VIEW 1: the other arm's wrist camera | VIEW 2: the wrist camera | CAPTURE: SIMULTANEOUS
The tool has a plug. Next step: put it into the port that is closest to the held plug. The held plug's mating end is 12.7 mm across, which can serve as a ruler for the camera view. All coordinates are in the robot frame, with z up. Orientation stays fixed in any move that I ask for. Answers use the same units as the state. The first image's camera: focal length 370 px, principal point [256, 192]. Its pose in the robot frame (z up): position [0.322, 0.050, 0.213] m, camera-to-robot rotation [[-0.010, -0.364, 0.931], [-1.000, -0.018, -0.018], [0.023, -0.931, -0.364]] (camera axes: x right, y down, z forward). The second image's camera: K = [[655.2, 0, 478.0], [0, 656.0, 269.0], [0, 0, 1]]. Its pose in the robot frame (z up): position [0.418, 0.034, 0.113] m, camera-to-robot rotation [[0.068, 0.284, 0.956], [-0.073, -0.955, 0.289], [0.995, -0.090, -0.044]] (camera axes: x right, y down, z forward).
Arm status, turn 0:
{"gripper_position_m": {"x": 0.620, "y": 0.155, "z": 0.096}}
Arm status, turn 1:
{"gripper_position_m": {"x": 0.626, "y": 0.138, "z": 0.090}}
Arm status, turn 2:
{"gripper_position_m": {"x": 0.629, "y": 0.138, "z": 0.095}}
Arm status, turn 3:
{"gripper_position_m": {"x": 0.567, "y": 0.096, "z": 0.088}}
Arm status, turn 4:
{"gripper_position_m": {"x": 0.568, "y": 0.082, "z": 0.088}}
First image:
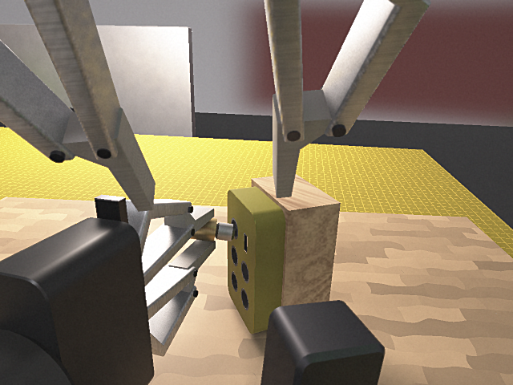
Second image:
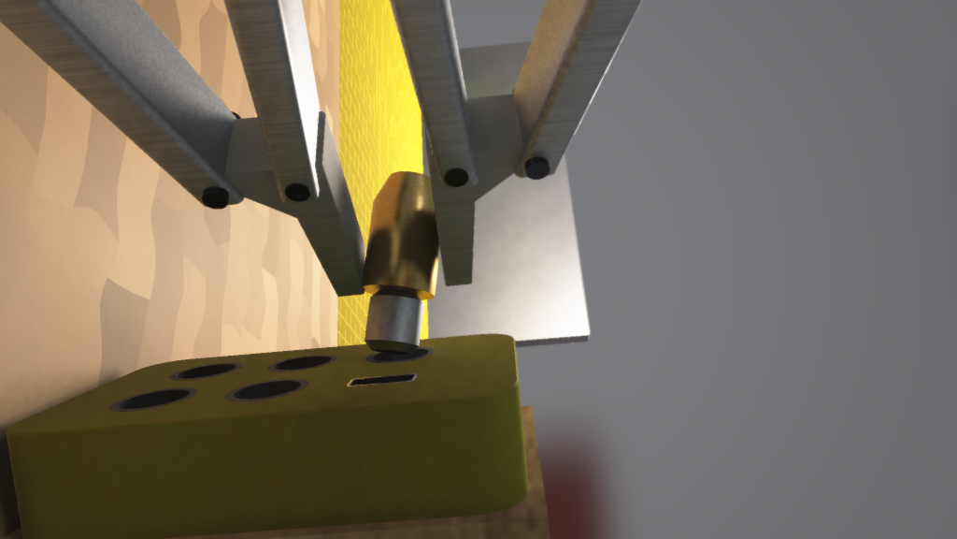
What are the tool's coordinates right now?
{"x": 0.568, "y": 0.082, "z": 0.088}

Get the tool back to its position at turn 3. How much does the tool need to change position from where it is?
{"x": -0.001, "y": 0.014, "z": 0.000}
